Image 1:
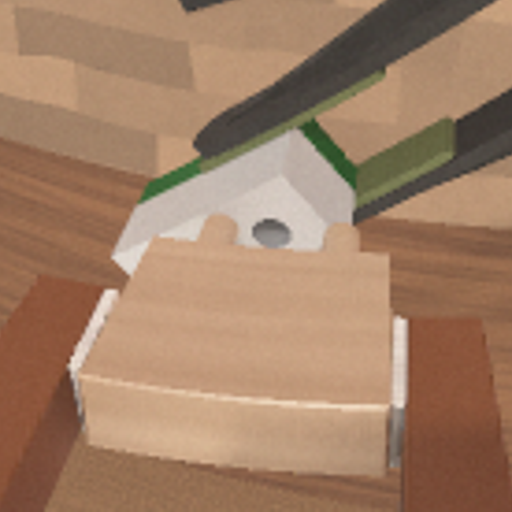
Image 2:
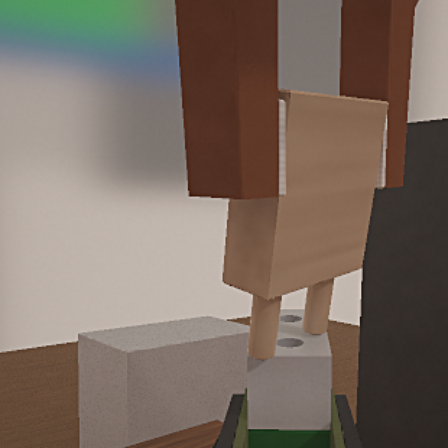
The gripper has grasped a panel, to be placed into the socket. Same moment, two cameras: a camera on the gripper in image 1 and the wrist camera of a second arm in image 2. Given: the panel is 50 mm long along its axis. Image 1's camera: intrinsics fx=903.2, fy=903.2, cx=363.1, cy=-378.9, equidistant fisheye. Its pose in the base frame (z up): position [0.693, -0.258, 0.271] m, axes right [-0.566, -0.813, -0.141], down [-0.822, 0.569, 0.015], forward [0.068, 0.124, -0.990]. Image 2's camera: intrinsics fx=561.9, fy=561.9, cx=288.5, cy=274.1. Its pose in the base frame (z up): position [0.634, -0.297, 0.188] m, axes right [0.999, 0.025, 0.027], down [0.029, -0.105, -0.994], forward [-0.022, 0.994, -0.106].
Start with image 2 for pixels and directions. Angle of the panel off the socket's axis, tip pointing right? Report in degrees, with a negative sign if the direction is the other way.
-6
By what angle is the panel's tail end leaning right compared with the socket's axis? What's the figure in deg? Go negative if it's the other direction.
6
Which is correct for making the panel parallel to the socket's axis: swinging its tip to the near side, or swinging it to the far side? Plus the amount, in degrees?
6° to the near side
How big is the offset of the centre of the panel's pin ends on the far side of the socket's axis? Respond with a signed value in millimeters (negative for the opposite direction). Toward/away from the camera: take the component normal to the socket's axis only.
-11.1
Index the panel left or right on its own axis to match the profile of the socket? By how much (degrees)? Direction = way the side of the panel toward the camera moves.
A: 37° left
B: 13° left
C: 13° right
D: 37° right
D
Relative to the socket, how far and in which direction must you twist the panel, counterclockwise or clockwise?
Twist it 37° counterclockwise.
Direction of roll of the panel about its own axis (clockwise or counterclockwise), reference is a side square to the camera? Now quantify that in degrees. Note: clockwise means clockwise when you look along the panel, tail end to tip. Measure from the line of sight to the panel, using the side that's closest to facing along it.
35° clockwise
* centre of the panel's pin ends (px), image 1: x=281, y=231
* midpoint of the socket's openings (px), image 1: x=226, y=255
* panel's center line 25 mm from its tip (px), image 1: x=261, y=316
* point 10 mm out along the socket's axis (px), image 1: x=214, y=293
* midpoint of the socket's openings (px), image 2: x=289, y=329
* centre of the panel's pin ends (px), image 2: x=289, y=342
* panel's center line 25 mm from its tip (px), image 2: x=303, y=227
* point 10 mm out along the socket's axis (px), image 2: x=289, y=287
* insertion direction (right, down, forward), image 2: [0.00, 0.98, 0.20]
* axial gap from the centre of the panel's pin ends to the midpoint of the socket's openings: 0.7 mm
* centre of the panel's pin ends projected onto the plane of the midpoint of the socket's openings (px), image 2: x=289, y=345
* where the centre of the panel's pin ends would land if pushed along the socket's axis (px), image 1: x=282, y=229
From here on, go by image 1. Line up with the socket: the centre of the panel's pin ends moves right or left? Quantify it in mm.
7.3 mm left
